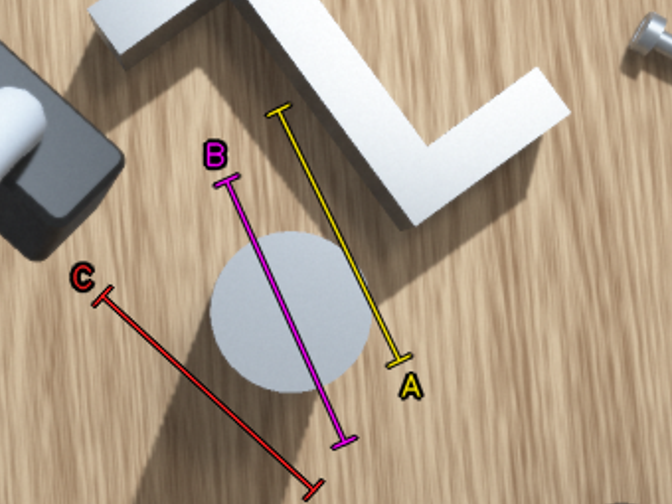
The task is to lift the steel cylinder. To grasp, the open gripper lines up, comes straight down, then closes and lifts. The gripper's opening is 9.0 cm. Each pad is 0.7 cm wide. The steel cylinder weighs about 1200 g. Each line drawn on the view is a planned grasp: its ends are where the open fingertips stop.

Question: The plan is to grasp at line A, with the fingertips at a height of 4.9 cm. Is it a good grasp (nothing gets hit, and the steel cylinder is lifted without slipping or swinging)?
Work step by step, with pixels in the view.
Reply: Open fingertips: [278, 110] and [399, 360]
Way in: clear.
The fingers overlap it by 3.9 cm from their tips.
They only catch its edge, so the first finger pushes it aside.
Answer: No
